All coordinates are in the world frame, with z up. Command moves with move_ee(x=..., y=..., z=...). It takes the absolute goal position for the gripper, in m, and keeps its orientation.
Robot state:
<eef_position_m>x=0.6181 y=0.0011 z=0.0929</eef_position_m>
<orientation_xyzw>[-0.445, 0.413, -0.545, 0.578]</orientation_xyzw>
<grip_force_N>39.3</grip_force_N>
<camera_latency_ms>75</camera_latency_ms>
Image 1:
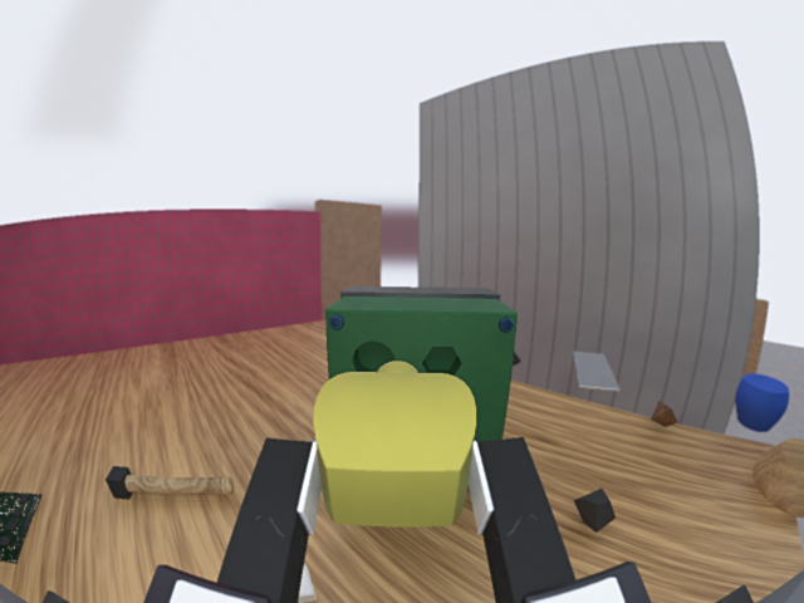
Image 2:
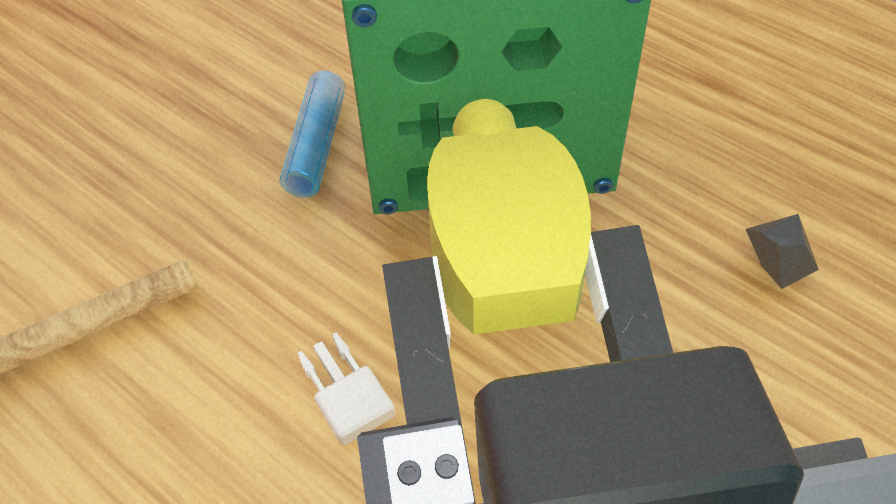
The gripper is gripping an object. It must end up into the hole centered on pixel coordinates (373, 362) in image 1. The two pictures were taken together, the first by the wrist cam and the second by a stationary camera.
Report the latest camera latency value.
75 ms
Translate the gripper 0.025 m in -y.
move_ee(x=0.6181, y=-0.0239, z=0.0929)
